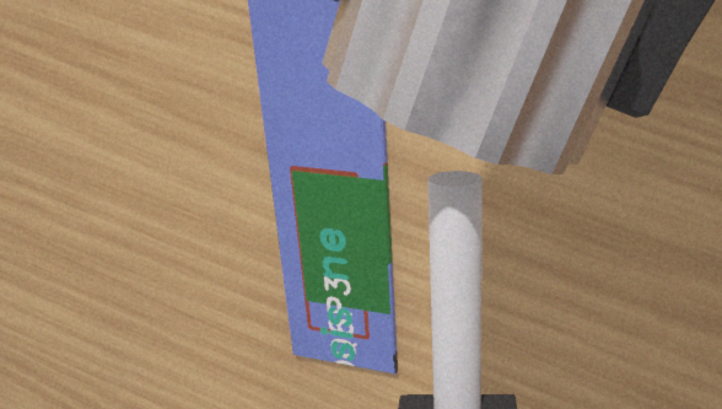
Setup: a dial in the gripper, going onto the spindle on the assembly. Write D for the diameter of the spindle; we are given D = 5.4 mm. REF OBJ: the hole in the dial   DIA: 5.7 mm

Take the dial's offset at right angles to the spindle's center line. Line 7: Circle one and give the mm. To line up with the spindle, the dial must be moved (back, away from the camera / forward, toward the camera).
Forward, toward the camera, 5 mm
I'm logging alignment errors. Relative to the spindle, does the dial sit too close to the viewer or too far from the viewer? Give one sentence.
It sits too far from the viewer.
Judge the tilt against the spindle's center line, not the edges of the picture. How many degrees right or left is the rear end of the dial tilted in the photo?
22° right.
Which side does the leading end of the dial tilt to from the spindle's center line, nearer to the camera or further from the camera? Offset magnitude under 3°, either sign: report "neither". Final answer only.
neither
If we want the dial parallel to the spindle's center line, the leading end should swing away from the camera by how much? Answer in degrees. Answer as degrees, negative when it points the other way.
-1
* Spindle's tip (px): (454, 178)
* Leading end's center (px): (452, 112)
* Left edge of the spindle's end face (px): (427, 178)
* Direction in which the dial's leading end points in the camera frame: [-0.34, 0.83, 0.43]
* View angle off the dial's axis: 78°
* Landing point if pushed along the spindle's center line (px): (452, 165)
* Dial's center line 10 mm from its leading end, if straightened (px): (450, 8)
